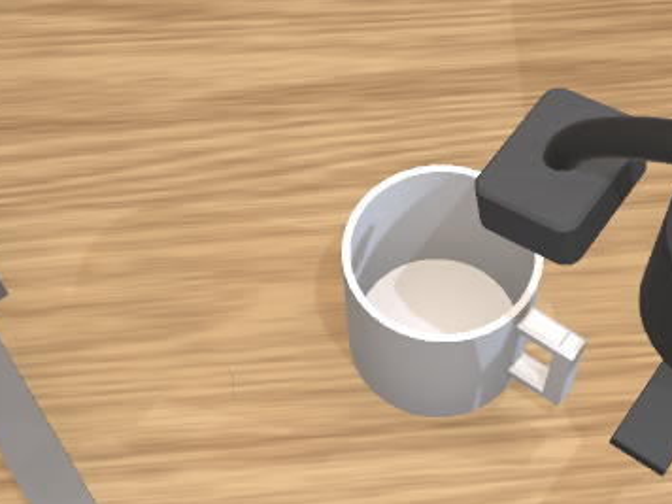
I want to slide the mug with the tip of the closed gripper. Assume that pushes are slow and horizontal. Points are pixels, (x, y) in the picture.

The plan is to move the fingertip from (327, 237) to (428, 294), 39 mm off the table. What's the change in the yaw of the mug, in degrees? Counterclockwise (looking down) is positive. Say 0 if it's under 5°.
0
